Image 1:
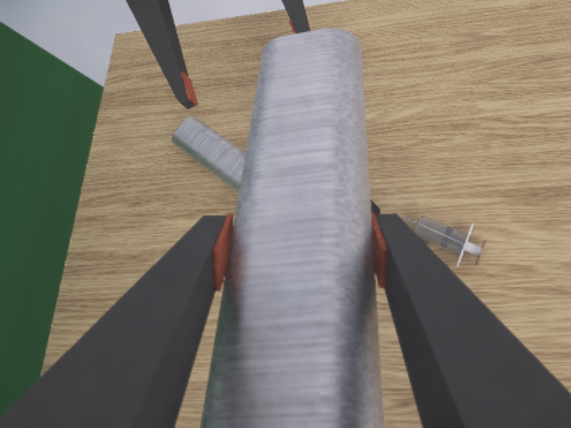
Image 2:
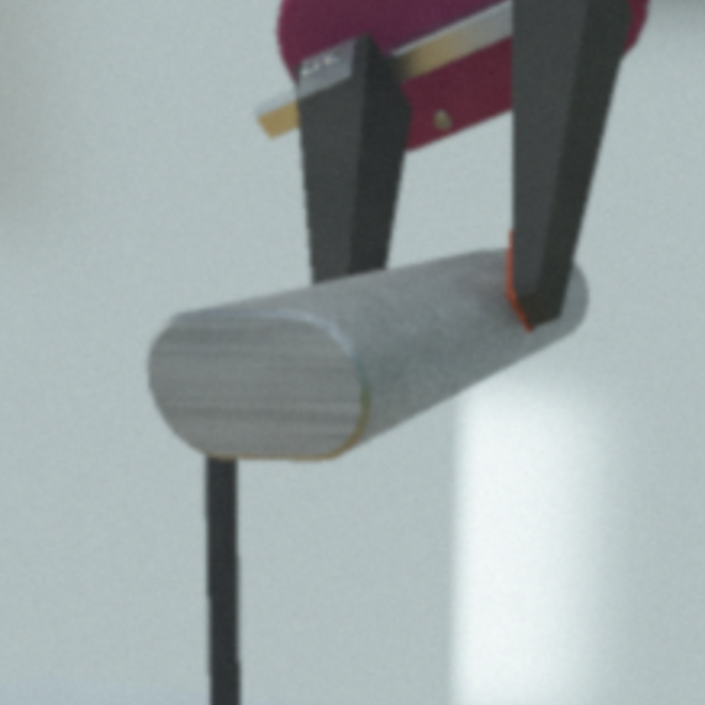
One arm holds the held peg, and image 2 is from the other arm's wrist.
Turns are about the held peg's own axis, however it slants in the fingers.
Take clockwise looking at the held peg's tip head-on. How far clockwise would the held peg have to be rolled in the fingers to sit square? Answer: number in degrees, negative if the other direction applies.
-16
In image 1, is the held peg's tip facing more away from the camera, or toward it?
Away
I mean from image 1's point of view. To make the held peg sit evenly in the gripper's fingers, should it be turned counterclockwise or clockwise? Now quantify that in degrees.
16 degrees clockwise
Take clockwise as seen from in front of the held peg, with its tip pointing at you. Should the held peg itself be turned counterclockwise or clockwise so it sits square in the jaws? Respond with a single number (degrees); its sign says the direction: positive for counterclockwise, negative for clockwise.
16
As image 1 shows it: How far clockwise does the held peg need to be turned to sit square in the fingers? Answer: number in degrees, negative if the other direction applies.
16
